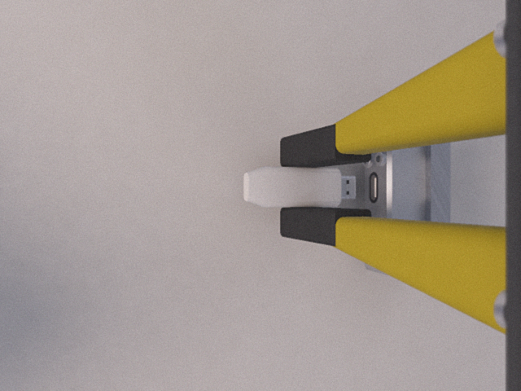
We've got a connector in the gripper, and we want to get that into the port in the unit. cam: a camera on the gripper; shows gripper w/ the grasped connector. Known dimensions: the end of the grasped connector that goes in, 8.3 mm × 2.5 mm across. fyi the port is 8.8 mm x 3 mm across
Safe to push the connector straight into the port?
Yes. It's lined up and straight, so slide it straight in.

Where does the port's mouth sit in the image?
(373, 187)

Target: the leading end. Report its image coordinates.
(354, 187)

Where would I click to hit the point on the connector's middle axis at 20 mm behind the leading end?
(302, 187)

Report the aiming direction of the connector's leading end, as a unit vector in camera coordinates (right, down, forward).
[0.93, 0.00, 0.36]

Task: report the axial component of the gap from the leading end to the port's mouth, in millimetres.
8

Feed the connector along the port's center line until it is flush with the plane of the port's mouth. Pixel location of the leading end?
(373, 187)
